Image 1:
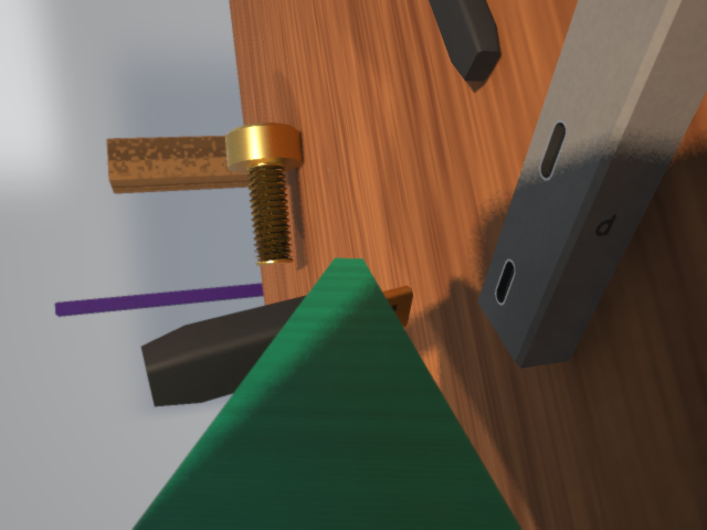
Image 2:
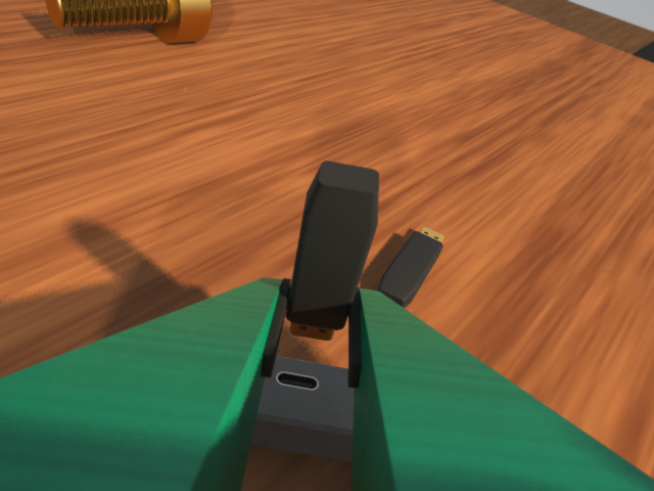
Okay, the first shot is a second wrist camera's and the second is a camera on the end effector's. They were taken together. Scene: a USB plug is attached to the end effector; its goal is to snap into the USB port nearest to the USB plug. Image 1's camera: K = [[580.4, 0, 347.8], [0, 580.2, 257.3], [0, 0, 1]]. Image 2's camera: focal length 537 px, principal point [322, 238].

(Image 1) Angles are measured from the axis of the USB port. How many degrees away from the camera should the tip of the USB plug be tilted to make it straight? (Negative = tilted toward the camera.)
-5°
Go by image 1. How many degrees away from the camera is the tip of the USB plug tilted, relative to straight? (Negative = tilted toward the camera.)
5°
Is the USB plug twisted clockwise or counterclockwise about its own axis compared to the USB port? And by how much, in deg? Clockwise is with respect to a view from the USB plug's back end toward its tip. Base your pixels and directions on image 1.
0°
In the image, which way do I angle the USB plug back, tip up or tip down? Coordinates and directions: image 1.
Tip down
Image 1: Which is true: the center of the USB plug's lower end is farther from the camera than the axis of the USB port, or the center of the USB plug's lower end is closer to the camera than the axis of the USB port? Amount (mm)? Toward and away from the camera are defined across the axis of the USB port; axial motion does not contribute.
Closer, 2.0 mm
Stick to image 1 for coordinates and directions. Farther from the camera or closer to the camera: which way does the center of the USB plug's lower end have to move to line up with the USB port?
Farther
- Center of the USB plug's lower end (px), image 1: [407, 306]
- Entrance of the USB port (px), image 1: [505, 282]
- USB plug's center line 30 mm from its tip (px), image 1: [218, 357]
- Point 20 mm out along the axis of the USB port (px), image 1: [394, 294]
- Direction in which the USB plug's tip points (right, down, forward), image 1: [0.91, -0.21, 0.37]
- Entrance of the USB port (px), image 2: [297, 380]
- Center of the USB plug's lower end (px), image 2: [311, 333]
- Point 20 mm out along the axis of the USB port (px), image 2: [314, 318]
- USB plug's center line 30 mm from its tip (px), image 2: [337, 225]
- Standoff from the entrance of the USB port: 18.9 mm
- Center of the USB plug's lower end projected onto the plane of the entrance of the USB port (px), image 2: [295, 392]
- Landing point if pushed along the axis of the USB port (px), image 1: [513, 294]
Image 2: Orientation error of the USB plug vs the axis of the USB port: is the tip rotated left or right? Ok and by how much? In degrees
Right, 1°
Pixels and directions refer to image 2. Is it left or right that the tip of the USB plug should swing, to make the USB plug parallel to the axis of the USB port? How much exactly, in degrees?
Left, 1°
